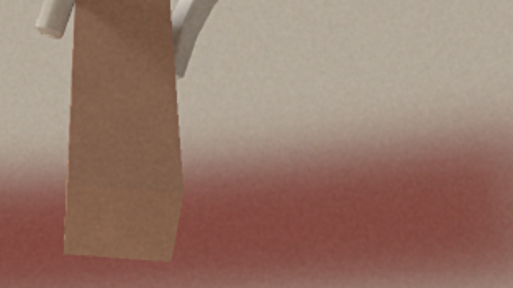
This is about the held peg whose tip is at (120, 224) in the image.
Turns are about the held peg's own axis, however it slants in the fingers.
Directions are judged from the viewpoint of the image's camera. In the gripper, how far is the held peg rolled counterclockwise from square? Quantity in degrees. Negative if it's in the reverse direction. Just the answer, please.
26
